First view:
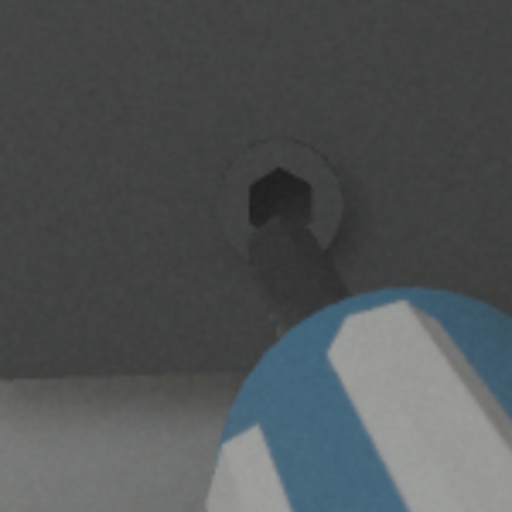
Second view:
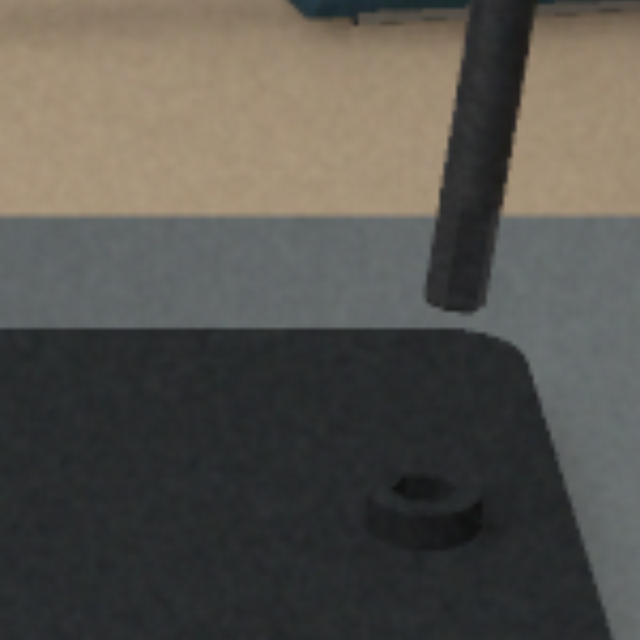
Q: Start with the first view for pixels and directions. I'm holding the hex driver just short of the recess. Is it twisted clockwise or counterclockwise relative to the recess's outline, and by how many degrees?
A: Counterclockwise, 5 degrees.
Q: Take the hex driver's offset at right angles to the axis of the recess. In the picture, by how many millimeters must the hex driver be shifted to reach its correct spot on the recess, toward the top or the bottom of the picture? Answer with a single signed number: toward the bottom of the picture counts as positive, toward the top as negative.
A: -1.9 mm
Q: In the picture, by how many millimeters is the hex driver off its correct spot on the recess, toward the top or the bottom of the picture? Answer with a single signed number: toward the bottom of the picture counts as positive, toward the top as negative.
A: +1.9 mm
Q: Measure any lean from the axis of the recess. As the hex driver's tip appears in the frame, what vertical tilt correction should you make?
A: Tip tilted down
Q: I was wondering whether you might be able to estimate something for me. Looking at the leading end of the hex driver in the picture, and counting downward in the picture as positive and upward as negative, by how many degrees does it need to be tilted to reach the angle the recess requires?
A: +7°
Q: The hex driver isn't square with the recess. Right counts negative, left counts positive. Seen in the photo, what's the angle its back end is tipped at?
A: -7°
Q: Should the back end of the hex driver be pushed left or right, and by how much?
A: Left, 7°
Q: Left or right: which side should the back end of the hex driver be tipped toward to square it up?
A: Left
